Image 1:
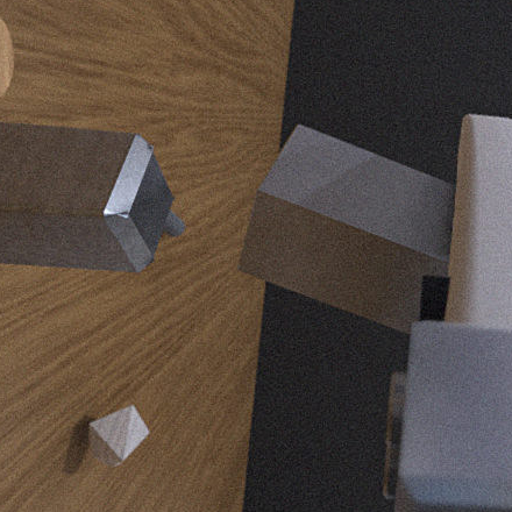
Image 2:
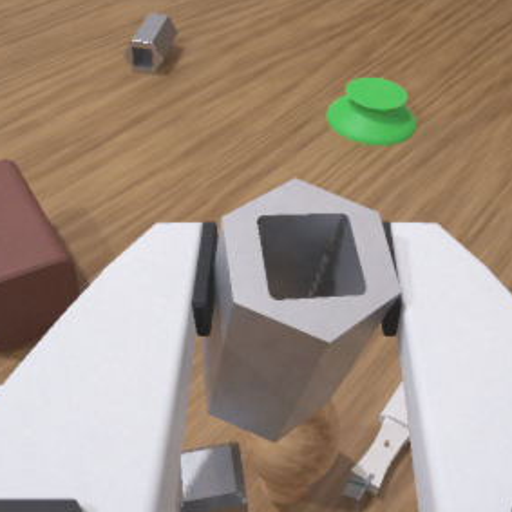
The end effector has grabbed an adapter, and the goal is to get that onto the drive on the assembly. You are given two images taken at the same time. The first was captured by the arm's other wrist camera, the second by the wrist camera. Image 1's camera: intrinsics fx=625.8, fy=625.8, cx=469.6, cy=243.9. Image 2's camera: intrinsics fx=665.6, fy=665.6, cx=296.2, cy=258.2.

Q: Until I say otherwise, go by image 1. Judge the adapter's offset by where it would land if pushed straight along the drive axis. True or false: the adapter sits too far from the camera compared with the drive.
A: True
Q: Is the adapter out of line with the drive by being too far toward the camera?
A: No
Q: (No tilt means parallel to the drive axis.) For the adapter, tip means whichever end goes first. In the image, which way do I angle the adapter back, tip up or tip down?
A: Tip down
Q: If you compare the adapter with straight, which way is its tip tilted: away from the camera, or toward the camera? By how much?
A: Away from the camera, 2 degrees
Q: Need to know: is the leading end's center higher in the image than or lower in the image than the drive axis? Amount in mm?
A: Higher, 1.8 mm
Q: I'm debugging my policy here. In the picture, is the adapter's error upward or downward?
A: Upward
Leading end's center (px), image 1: (276, 201)
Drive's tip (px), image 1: (153, 205)
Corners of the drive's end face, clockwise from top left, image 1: (152, 144), (176, 197), (153, 264), (125, 215)
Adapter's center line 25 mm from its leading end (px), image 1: (431, 260)
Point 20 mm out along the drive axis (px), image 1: (319, 218)
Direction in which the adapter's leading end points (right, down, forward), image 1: [-0.93, -0.36, -0.07]
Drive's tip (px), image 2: (207, 472)
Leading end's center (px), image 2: (264, 374)
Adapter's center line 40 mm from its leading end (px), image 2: (308, 260)
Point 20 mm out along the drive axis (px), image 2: (195, 412)
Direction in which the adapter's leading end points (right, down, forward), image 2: [-0.19, 0.53, 0.83]
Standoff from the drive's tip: 11.1 mm
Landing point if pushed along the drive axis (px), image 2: (266, 408)
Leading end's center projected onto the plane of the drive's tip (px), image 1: (200, 195)
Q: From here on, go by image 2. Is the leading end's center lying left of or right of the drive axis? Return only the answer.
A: Right
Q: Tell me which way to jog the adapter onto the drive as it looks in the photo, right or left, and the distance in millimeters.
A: Left, 12.4 millimeters
